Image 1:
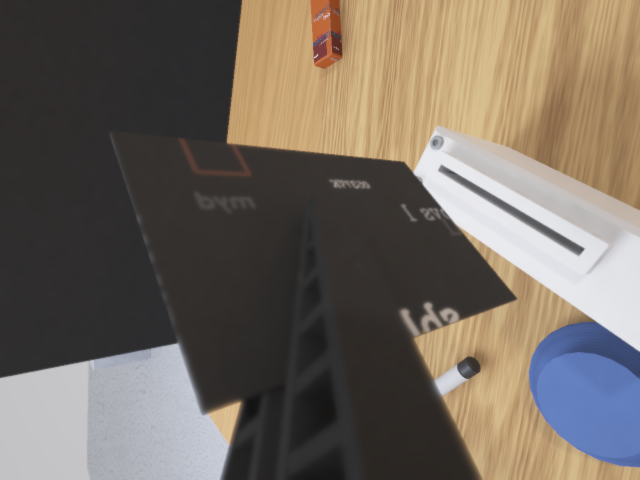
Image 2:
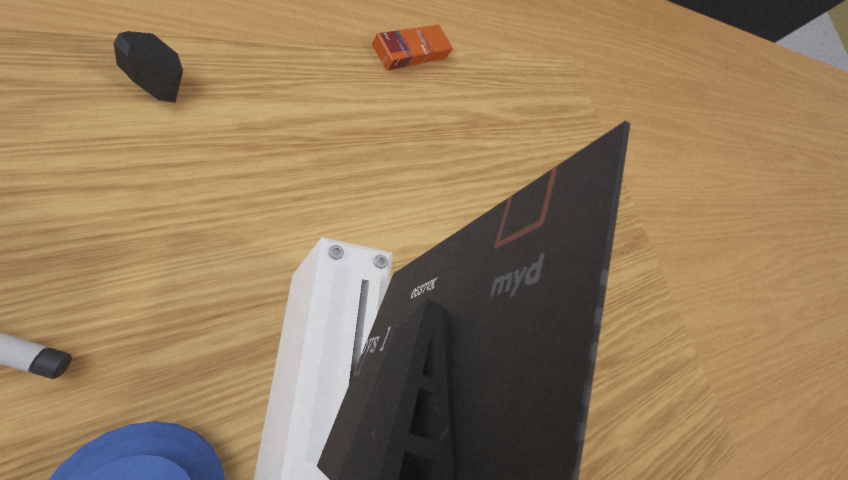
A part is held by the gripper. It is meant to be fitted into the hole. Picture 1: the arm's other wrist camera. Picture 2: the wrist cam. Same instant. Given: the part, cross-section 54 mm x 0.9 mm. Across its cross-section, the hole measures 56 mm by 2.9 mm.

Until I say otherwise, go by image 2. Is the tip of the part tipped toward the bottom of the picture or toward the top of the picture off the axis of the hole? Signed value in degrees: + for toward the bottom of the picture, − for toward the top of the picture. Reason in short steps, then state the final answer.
Tip at (360, 360)
50 mm back along its center line: (437, 349)
If it were straight, that would be at (449, 347)
The difference has a component of 0.4 px toward the bottom of the picture
At about 6.0 px/mm, that's 0.4 / 6.0 = 0.1 mm
Its tail end leans asin(0.1 / 50) = 0° that way
So: 0

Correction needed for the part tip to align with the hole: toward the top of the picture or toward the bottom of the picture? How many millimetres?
0.3 mm up

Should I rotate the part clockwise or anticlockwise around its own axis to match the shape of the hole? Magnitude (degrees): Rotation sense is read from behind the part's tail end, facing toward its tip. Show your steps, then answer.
Across its tip, its midline runs from (320, 460) to (392, 278)
Matched to the hole, that would run from (347, 464) to (371, 271)
So it's rolled about 16° clockwise
So: 16° anticlockwise

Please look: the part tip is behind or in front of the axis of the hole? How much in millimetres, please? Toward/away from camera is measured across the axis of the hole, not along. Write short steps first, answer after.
Image 2: tip at (360, 360), hole at (355, 360)
Image 1: tip at (454, 223), hole at (501, 204)
Let g be the gap along the axis, d the offset away from image 2's camera, and s the offset downward in image 2
s ≈ 0.3 mm
In image 2 it looks 1.1 mm out along the axis: 0.3 g + 0.96 d = 1.1
In image 1 it looks 11.6 mm out along the axis: 0.42 g - 0.18 d - 0.89 s = 11.6
Solving: g = 25.4 mm, d = -6.8 mm
So: 6.8 mm in front

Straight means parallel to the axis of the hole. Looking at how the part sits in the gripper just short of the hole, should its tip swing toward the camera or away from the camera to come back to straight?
Its tip should swing 3° toward the camera.

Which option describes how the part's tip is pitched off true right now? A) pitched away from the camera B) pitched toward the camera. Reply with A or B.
A
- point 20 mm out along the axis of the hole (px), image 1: (470, 201)
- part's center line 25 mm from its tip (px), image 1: (400, 227)
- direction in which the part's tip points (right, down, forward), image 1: [0.77, -0.08, 0.63]
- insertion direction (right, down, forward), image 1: [0.76, -0.04, 0.65]
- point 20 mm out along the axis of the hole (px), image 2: (376, 356)
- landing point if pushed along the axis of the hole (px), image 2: (335, 364)
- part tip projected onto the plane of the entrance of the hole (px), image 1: (495, 224)

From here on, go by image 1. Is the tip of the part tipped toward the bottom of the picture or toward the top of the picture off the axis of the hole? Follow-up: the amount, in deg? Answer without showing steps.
3° up

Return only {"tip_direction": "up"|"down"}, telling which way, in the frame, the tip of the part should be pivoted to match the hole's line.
{"tip_direction": "down"}
